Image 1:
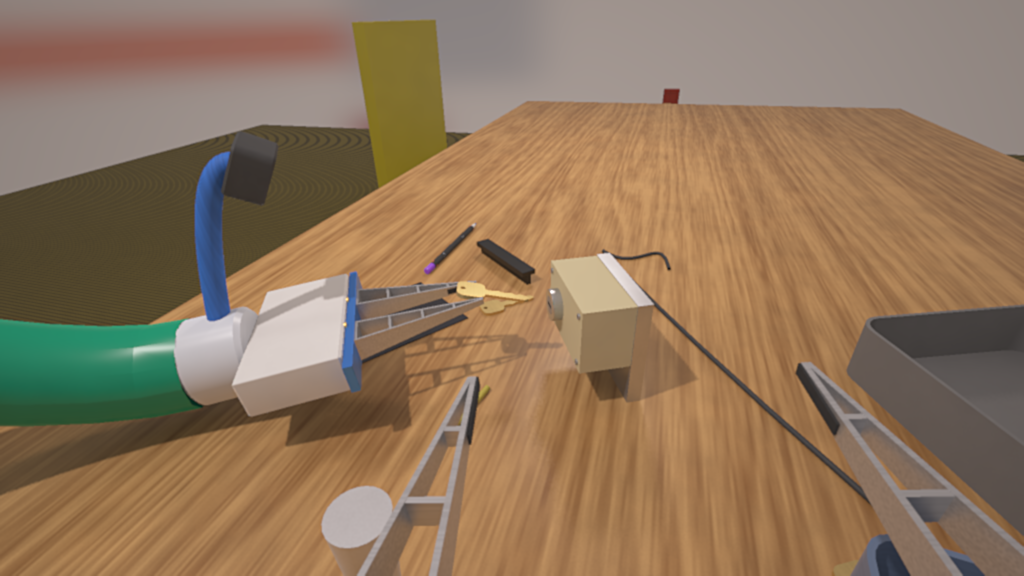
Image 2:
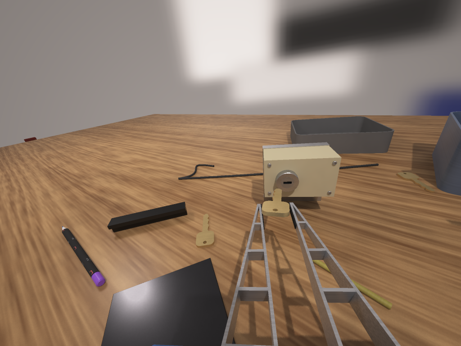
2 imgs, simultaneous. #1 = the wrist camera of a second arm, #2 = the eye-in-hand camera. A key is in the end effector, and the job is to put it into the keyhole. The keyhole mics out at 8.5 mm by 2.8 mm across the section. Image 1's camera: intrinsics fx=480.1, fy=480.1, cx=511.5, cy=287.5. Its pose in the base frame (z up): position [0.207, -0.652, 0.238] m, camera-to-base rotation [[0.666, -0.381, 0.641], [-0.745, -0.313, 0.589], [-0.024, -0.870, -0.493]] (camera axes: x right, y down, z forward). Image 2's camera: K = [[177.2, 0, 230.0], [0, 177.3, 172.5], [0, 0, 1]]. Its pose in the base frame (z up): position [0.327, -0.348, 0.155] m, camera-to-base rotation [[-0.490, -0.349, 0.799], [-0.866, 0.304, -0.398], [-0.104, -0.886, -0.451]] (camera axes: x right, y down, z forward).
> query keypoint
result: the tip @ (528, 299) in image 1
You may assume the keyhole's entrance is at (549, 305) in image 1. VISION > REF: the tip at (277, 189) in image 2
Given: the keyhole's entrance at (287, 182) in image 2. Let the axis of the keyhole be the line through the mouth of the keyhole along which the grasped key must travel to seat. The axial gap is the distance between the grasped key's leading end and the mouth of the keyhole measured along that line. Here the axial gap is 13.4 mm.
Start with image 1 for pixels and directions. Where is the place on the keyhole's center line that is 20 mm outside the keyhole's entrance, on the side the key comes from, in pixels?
(522, 308)

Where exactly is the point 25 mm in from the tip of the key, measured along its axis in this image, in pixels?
(495, 294)

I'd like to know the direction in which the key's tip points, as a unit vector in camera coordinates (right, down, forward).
[0.98, 0.14, 0.14]

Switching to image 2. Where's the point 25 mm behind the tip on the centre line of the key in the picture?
(276, 199)

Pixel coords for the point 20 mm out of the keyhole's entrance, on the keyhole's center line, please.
(290, 193)

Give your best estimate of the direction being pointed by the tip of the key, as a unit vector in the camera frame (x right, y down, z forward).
[0.28, -0.26, 0.92]

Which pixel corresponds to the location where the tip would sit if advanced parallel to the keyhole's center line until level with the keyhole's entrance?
(276, 182)

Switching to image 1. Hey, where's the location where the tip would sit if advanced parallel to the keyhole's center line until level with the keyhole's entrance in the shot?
(545, 297)

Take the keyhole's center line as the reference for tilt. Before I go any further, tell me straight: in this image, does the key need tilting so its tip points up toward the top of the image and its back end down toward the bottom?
Yes

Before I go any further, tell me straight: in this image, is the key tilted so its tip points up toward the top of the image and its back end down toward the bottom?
No

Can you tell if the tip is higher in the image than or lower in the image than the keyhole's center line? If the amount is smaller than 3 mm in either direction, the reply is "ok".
higher

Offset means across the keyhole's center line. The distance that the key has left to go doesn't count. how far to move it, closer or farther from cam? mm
closer, 9.4 mm

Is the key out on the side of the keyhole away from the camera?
Yes

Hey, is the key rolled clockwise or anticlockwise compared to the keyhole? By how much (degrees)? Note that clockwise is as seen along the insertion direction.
Can't tell exactly from this view: somewhere between 19 degrees clockwise and 12 degrees anticlockwise. A closer look or another angle would help.

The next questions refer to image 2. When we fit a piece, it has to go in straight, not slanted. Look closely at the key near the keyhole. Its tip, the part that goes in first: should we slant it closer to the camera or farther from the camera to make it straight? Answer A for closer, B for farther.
A

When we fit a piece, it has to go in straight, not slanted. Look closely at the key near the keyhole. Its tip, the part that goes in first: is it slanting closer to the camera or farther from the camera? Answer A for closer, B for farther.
B
